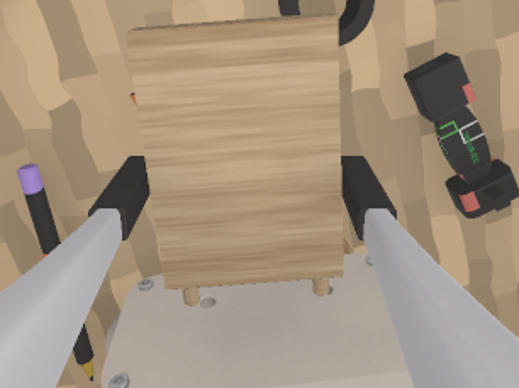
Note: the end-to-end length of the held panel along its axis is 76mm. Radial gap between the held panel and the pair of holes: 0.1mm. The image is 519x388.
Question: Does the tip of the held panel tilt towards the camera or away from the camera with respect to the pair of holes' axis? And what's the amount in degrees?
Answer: 0°

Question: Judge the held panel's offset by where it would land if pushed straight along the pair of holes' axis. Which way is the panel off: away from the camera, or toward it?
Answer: toward

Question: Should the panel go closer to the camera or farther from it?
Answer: Farther

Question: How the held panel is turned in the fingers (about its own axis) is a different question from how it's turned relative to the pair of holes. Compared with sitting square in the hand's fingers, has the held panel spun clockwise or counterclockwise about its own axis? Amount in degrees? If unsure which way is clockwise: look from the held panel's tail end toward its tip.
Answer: 1° counterclockwise

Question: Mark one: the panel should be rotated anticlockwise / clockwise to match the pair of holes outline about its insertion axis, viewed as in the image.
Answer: anticlockwise

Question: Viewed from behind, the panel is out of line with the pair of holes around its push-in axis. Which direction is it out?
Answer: Clockwise

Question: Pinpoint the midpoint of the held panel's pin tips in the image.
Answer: (256, 297)

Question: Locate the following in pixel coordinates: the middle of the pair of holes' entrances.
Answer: (266, 295)

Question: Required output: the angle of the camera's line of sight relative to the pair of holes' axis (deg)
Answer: 50

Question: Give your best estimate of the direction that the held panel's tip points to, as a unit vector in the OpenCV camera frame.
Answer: [0.07, 0.96, 0.27]

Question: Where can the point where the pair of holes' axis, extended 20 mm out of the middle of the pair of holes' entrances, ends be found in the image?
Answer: (261, 237)

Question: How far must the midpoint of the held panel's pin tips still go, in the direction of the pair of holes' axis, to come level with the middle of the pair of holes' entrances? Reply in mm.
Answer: 8 mm

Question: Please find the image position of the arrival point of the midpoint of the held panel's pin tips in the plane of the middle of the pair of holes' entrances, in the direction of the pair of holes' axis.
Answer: (258, 319)

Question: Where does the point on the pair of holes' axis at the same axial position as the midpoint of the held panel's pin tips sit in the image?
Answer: (264, 274)
